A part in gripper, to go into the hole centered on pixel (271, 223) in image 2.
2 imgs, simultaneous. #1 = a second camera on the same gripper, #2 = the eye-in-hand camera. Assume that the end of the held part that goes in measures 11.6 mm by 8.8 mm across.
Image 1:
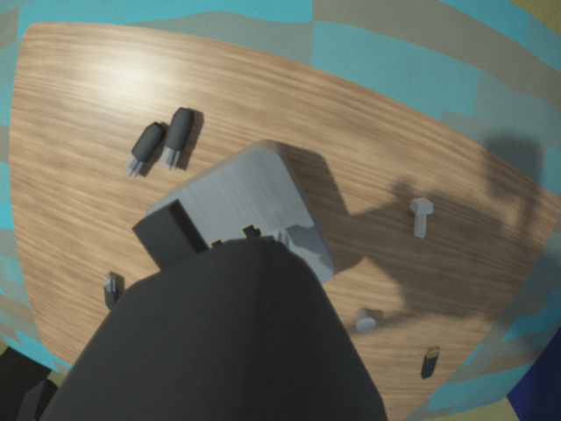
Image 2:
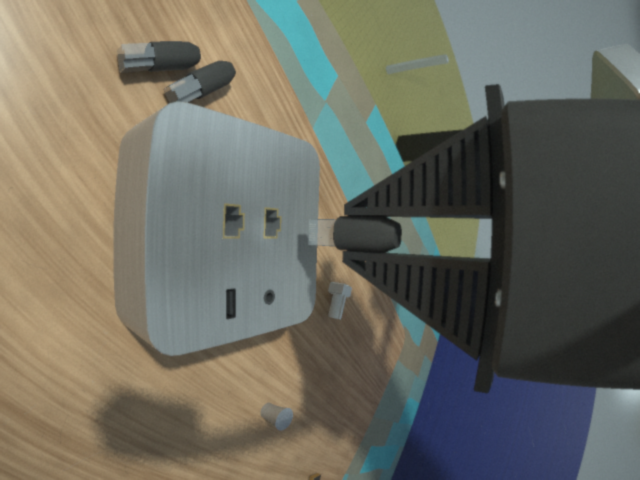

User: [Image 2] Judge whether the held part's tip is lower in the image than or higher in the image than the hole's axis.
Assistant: Lower
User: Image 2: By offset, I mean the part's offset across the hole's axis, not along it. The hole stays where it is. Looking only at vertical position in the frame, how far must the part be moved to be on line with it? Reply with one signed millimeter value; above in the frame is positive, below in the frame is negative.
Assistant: +3.6 mm
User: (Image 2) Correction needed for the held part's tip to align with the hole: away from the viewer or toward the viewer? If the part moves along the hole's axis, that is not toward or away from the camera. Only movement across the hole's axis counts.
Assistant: Toward
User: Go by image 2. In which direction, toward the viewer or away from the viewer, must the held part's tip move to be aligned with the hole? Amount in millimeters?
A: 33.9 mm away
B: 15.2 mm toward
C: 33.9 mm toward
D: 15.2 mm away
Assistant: B
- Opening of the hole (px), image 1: (252, 235)
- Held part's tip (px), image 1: (277, 239)
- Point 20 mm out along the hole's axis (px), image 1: (248, 252)
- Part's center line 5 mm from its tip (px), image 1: (277, 243)
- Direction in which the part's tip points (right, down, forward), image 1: [0.02, -0.36, 0.93]
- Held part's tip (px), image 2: (313, 232)
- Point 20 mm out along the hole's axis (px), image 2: (305, 223)
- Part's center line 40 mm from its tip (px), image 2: (393, 235)
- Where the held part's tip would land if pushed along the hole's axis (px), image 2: (293, 231)
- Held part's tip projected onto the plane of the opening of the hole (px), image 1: (278, 229)
